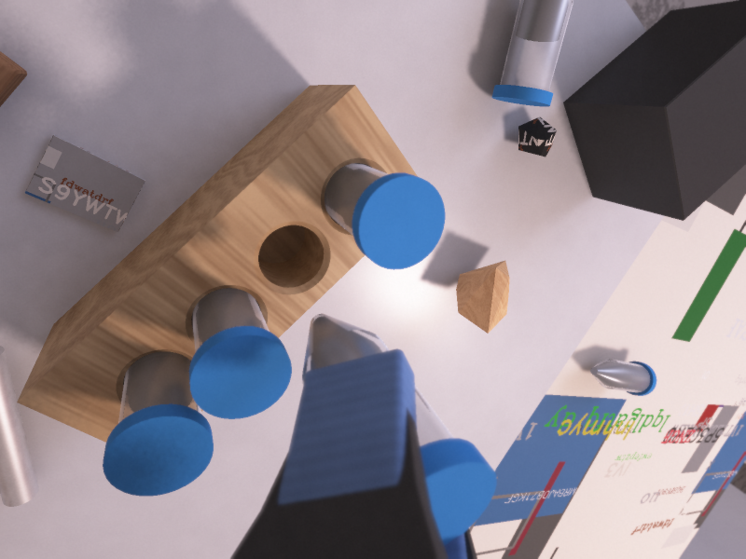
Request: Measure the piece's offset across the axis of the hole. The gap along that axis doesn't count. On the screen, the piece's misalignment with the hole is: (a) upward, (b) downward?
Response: (b) downward
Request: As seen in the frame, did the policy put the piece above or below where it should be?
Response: Below
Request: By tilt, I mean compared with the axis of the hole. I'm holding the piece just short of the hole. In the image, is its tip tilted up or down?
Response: Up
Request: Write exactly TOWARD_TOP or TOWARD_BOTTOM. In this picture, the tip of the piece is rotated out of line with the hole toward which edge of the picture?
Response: TOWARD_TOP
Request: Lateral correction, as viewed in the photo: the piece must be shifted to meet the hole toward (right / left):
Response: Right
